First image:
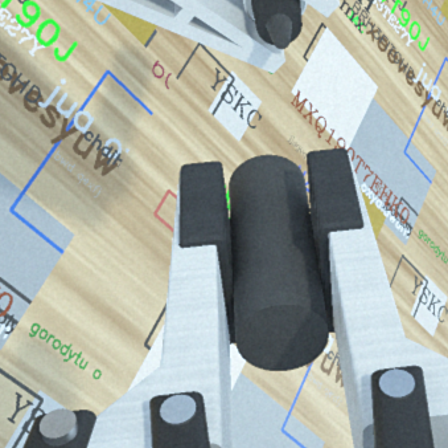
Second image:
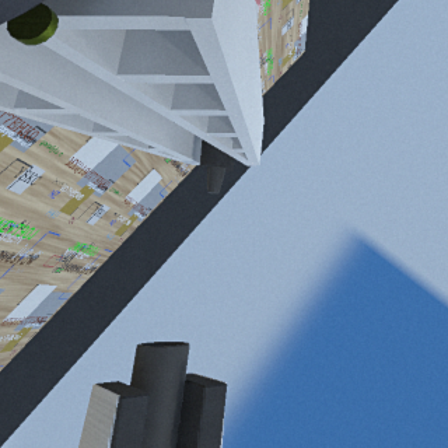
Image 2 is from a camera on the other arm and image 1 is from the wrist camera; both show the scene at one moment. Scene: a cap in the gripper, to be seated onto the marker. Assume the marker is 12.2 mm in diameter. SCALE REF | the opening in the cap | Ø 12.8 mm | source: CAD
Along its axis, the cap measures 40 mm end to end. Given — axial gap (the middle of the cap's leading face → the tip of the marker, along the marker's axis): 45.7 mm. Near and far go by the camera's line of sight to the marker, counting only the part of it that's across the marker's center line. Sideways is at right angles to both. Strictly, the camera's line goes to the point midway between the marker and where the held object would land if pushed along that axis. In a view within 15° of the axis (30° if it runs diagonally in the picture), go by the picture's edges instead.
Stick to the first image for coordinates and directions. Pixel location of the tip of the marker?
(281, 42)

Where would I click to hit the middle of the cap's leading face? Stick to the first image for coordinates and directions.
(267, 185)

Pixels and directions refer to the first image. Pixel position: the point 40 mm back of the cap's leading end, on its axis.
(282, 338)

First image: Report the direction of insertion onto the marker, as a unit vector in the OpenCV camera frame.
[-0.10, -0.55, 0.83]

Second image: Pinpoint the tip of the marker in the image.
(213, 192)

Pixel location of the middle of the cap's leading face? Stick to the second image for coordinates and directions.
(163, 343)

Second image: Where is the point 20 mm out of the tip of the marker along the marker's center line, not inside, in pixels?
(205, 255)

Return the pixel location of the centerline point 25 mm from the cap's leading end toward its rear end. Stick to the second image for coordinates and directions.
(149, 442)

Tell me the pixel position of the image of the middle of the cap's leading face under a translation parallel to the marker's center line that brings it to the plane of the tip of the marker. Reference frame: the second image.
(186, 192)

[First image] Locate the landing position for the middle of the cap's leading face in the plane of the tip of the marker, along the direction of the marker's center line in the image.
(255, 65)

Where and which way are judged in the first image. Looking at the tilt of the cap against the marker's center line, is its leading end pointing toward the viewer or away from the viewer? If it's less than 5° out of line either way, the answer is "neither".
neither

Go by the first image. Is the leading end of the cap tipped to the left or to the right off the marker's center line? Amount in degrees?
0°
